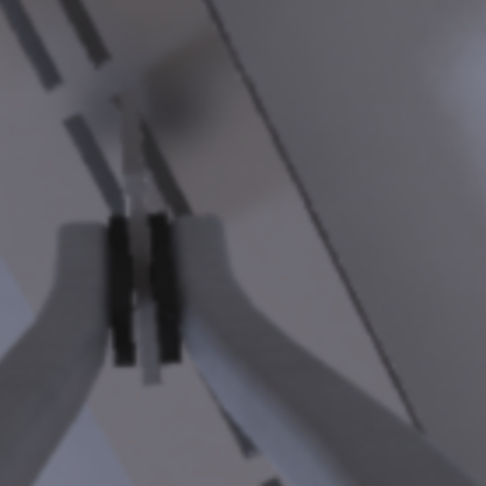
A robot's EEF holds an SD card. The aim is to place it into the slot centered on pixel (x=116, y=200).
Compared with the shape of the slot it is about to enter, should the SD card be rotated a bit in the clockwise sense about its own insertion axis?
No
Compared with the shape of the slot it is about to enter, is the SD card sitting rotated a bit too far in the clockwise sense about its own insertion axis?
Yes
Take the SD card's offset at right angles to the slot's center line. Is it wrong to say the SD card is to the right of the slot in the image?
No
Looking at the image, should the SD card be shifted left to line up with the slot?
Yes
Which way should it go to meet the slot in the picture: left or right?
Left
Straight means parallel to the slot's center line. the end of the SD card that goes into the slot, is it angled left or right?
left
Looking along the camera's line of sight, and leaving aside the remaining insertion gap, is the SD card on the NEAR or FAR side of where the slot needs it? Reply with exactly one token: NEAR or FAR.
NEAR
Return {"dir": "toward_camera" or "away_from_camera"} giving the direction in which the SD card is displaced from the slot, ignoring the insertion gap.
{"dir": "toward_camera"}
